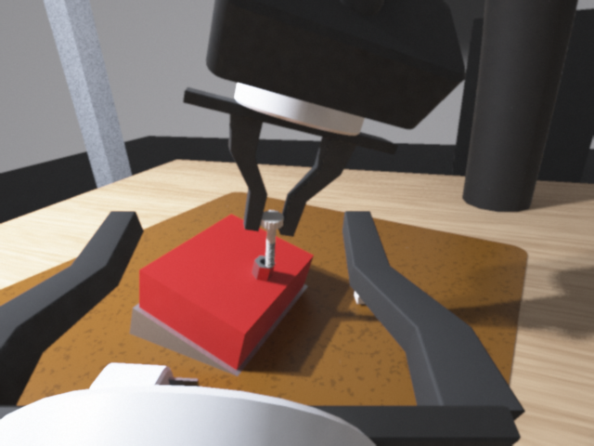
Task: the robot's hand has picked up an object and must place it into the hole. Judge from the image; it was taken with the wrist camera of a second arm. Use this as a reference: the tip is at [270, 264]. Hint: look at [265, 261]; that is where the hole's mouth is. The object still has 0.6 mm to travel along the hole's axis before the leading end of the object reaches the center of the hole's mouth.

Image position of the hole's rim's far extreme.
[265, 258]
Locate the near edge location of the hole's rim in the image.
[264, 264]
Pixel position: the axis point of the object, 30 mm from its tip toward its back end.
[271, 228]
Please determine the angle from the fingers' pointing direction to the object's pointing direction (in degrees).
16°
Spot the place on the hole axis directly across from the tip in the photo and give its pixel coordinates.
[265, 261]
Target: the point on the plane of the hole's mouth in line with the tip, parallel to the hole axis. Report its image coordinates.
[269, 265]
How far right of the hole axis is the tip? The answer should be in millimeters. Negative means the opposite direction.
4
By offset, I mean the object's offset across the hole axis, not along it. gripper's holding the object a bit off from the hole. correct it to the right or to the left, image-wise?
to the left
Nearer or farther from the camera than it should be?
nearer
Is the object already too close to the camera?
Yes
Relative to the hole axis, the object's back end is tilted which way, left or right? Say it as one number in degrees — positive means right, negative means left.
-9
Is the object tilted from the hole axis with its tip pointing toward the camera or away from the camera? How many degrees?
away, 3°
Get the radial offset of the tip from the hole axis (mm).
5 mm
